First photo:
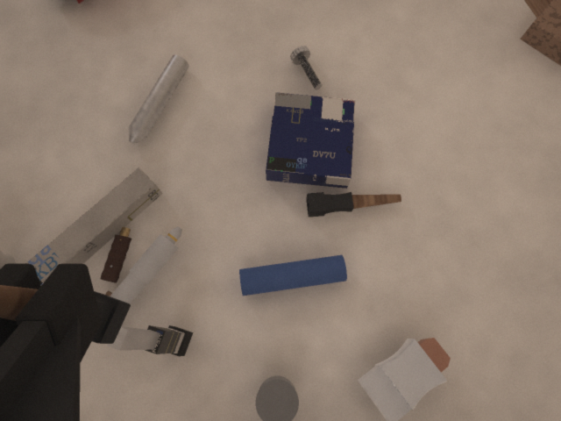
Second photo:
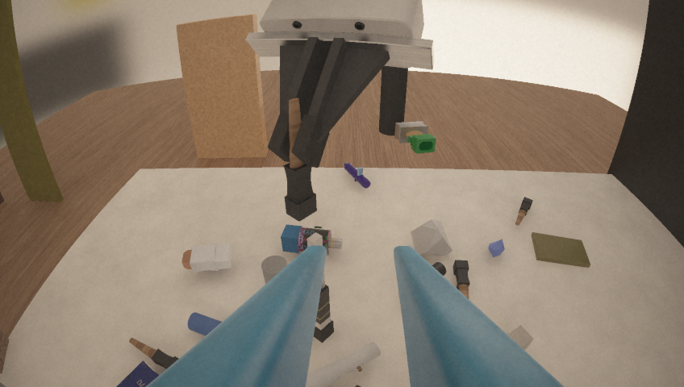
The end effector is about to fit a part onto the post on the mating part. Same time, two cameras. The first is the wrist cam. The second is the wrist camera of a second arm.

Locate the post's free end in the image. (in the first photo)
(117, 337)
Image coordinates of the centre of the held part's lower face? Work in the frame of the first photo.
(107, 318)
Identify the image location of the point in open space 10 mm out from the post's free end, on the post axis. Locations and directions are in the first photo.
(106, 337)
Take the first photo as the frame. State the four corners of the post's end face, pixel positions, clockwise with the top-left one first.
(115, 325), (128, 330), (119, 350), (106, 345)
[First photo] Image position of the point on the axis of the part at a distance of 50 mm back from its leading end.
(11, 302)
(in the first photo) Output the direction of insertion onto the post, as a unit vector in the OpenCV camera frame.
[-0.01, 0.31, 0.95]
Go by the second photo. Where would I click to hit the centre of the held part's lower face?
(301, 212)
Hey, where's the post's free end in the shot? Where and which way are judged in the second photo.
(314, 237)
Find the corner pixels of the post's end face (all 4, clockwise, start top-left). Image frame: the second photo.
(306, 238), (315, 232), (322, 236), (313, 242)
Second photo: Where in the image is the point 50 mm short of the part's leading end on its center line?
(295, 121)
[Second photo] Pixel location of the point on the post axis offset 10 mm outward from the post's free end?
(313, 223)
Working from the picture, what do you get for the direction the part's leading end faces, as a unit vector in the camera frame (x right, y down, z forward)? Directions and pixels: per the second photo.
[-0.01, 0.84, 0.54]
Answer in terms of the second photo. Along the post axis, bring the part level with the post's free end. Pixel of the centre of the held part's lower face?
(304, 241)
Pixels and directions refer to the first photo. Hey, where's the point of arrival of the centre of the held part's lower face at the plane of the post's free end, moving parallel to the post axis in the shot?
(129, 321)
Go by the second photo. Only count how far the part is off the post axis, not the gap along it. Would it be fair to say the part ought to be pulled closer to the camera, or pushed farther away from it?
pushed
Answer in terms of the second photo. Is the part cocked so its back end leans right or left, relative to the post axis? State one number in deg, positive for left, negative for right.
0
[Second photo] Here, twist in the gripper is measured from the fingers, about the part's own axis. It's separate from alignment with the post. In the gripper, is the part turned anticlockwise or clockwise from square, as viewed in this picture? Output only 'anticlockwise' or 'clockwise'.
clockwise
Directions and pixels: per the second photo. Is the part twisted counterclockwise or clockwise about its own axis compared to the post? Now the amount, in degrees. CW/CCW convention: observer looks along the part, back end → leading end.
Clockwise, 2°
